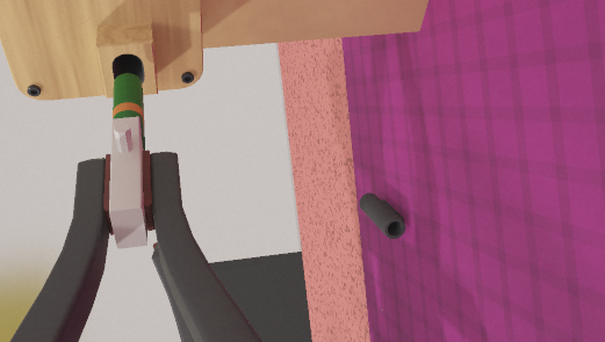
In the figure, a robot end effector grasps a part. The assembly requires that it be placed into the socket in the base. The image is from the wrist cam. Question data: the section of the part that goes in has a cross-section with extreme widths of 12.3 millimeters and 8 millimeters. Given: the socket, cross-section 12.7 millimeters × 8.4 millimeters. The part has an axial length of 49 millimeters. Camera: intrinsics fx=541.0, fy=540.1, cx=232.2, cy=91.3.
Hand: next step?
It's lined up and straight, so guide it straight in.
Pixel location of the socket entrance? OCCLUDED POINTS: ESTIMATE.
(128, 71)
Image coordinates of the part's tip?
(128, 88)
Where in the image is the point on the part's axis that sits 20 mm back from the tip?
(128, 138)
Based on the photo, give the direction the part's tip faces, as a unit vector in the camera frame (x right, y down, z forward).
[-0.15, -0.65, 0.74]
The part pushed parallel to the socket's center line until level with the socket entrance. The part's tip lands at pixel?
(128, 71)
